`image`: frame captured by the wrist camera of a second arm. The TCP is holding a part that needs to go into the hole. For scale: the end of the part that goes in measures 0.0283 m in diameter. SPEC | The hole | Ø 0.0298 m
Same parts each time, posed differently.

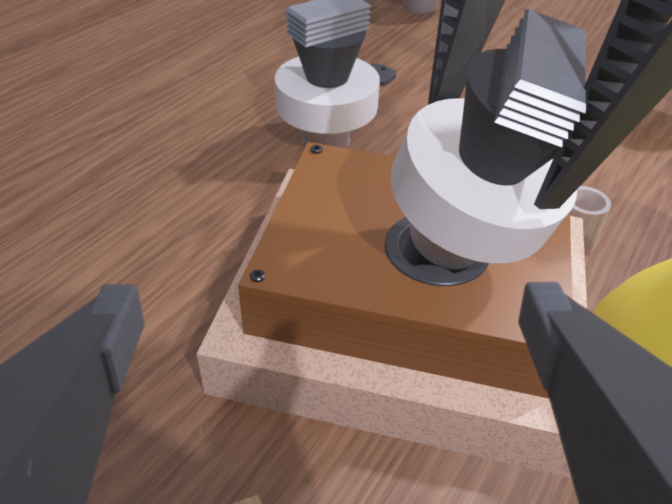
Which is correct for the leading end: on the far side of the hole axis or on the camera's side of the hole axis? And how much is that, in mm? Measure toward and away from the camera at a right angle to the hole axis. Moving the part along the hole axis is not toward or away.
1.3 mm to the camera's side
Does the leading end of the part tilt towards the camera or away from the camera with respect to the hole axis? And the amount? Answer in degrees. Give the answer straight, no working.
5 degrees away

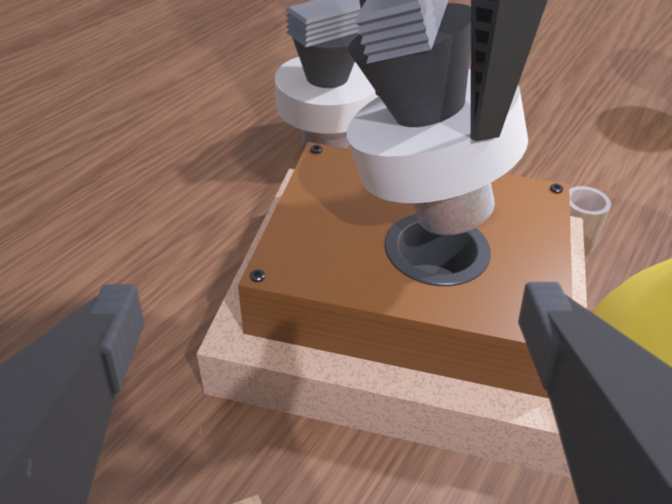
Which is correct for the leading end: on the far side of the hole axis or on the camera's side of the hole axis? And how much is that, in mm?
4.3 mm to the far side
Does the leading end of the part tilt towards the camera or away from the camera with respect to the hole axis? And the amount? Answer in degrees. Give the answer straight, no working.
3 degrees towards

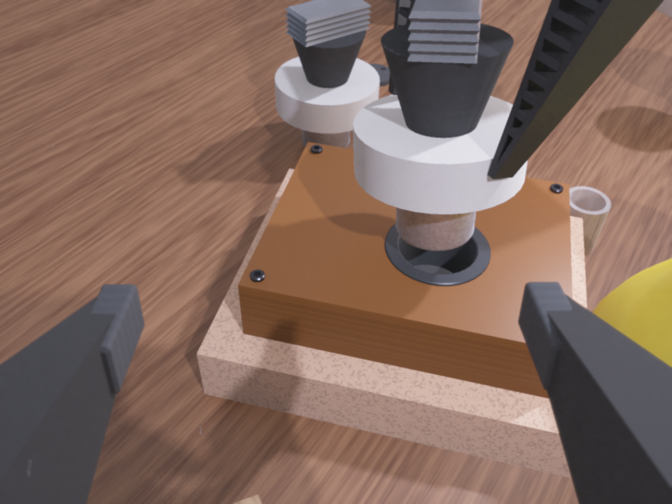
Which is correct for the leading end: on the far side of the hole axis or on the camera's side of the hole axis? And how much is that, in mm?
1.7 mm to the camera's side
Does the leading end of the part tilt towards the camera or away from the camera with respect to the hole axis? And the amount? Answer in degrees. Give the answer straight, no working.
7 degrees towards

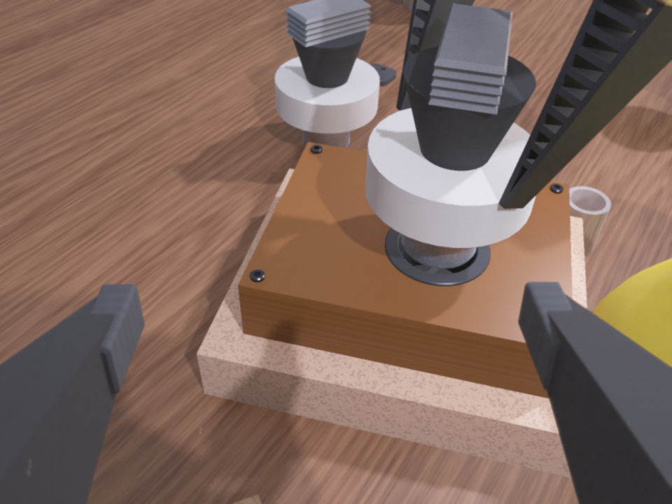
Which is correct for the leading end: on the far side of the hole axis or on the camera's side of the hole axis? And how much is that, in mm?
0.0 mm
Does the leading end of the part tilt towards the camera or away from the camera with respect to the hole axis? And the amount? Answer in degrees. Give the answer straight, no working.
0 degrees
